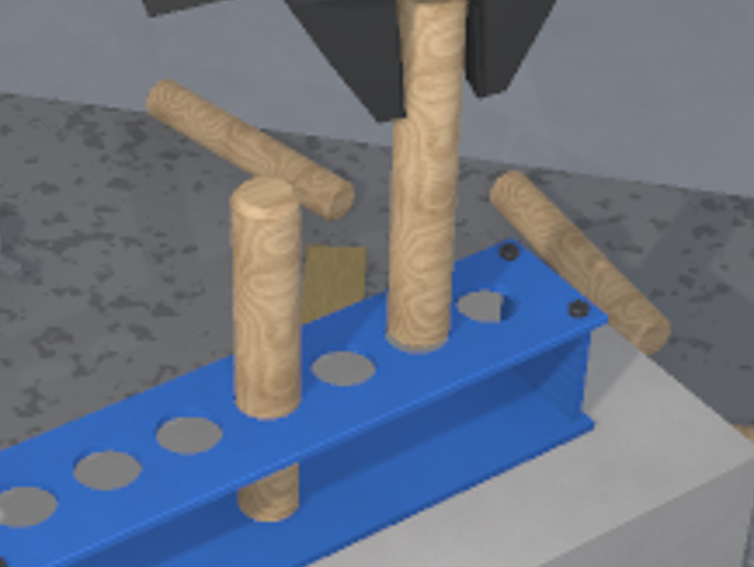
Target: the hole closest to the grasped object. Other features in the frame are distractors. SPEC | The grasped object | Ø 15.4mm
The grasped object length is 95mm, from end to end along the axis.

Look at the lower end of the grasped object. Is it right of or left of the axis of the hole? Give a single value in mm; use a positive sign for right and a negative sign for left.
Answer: +0.3
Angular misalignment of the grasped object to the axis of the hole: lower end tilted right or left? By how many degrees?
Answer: 0 degrees
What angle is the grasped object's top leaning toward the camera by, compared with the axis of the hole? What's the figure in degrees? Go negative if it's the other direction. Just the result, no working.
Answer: 0
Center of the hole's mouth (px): [416, 332]
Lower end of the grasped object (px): [418, 331]
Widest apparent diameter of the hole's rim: 65 px
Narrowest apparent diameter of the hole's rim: 41 px
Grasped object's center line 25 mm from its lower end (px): [421, 250]
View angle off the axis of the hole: 51 degrees
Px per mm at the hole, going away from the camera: 2.5
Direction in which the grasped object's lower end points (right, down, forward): [-0.01, 0.72, 0.69]
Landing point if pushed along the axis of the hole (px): [418, 332]
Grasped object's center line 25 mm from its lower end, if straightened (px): [422, 250]
